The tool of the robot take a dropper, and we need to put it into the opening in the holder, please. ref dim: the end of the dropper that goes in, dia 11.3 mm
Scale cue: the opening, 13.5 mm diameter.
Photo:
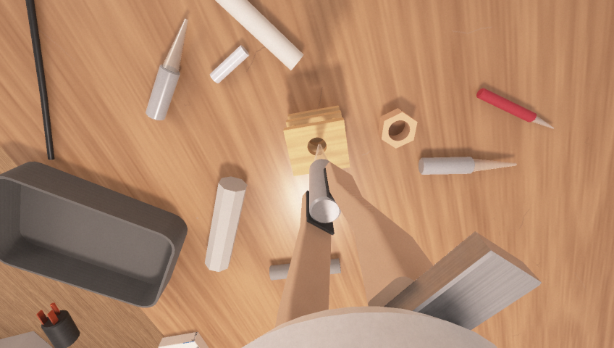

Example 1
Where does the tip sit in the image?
(319, 145)
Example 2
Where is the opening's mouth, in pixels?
(317, 146)
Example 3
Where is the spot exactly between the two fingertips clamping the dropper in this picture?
(326, 186)
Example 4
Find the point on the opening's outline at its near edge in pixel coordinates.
(316, 137)
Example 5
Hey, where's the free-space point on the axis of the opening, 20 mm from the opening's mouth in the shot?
(317, 157)
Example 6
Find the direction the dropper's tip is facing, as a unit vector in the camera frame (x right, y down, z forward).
[0.02, -0.47, 0.88]
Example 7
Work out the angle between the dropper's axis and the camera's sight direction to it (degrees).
22.0
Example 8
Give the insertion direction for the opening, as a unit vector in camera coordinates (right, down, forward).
[0.03, -0.44, 0.90]
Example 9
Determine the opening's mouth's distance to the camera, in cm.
20.0 cm
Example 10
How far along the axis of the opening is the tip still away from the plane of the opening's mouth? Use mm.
2 mm
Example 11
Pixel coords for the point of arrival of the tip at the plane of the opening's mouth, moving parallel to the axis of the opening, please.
(319, 144)
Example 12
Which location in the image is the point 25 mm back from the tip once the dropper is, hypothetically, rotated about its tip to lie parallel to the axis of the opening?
(320, 159)
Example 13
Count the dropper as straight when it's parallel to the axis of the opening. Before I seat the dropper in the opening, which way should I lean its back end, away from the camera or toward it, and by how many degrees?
Toward the camera, by 1.6 degrees.
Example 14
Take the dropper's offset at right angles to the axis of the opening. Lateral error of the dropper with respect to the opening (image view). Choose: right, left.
Right
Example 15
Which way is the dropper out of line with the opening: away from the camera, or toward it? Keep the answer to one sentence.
It is out of line toward the camera.
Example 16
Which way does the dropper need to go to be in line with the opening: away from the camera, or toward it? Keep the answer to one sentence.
It needs to go away from the camera.
